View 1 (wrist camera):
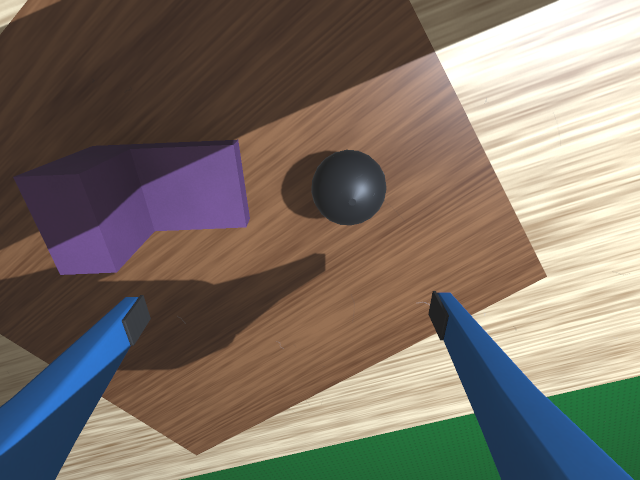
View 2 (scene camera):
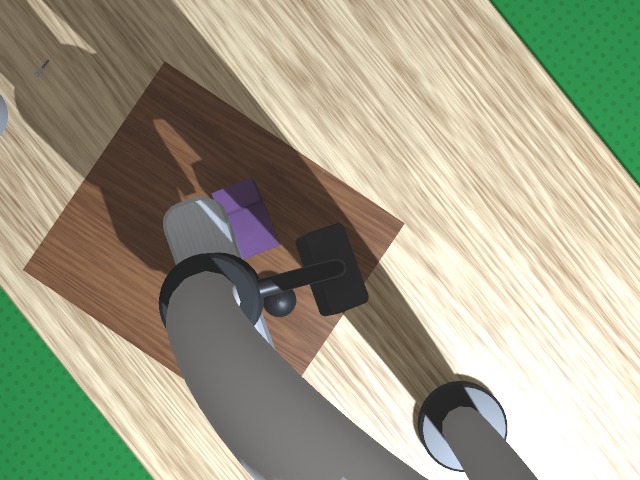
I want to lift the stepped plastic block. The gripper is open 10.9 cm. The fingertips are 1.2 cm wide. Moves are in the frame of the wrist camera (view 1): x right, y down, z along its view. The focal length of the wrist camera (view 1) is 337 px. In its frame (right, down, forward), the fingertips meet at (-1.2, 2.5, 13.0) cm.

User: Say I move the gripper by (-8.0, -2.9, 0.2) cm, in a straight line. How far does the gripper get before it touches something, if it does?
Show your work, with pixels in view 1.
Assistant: Path of the gripper's tip: (289, 304) to (85, 230)
Height above the table: 6.6 cm to 4.9 cm
Nothing is in the way.
Answer: All the way
